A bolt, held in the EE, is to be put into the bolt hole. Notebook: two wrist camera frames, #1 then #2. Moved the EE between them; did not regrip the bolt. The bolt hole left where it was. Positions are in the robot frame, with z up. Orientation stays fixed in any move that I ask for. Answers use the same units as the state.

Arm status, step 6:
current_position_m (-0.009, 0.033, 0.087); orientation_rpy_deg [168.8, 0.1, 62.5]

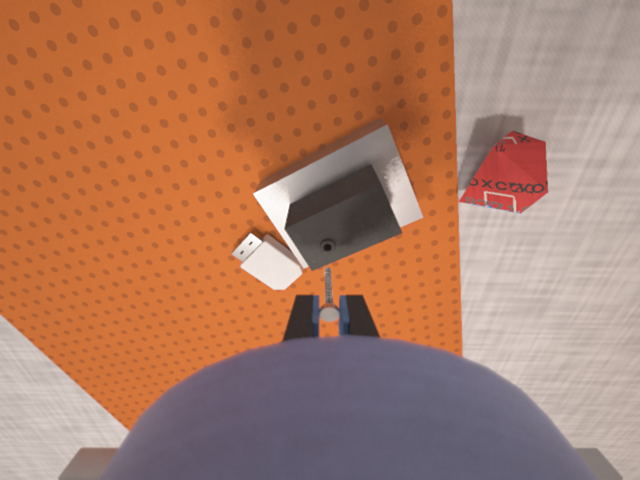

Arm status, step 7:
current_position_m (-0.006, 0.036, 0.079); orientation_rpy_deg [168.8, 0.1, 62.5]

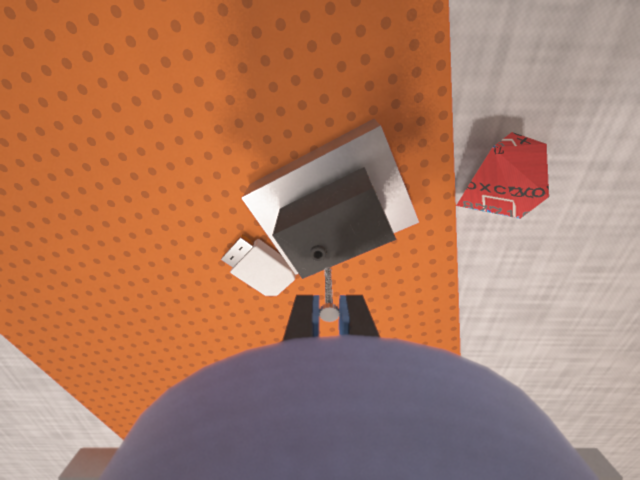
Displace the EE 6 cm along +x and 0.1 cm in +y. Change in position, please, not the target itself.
(0.060, 0.001, 0.000)
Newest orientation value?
[168.8, 0.1, 62.5]
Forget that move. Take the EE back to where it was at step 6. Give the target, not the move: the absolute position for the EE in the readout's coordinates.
(-0.009, 0.033, 0.087)
